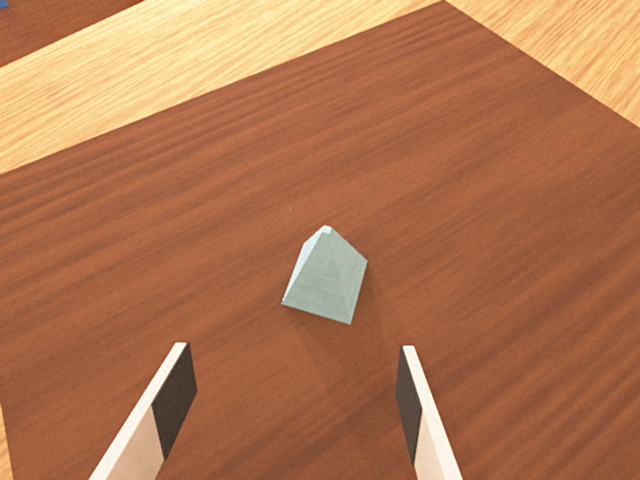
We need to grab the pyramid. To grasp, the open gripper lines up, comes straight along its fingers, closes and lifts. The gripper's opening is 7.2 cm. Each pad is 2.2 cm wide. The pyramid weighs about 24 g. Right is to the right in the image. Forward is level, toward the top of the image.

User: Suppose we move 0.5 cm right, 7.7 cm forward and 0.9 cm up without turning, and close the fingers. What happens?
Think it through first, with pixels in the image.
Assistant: Open fingertips: (229, 178) and (394, 179)
Their height above the table: 5.1 cm
Way in: clear.
Between the pads: nothing. They close 0.3 cm to the side of it.
Answer: The fingers miss it, and close on air.

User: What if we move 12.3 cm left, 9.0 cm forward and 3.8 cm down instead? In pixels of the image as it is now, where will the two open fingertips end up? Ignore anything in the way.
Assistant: (31, 214) and (154, 215)

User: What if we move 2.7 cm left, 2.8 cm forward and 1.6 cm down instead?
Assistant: (154, 304) and (320, 306)

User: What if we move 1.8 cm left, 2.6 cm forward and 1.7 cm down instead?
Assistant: (175, 308) and (341, 310)

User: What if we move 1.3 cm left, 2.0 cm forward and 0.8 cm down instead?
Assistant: (178, 318) and (356, 321)

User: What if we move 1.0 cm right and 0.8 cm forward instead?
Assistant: (224, 342) and (422, 345)

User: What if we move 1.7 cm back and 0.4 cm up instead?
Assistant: (180, 421) and (405, 425)

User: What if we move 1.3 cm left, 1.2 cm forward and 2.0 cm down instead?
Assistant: (184, 344) and (355, 347)

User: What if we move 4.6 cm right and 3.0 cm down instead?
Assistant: (324, 377) and (492, 380)
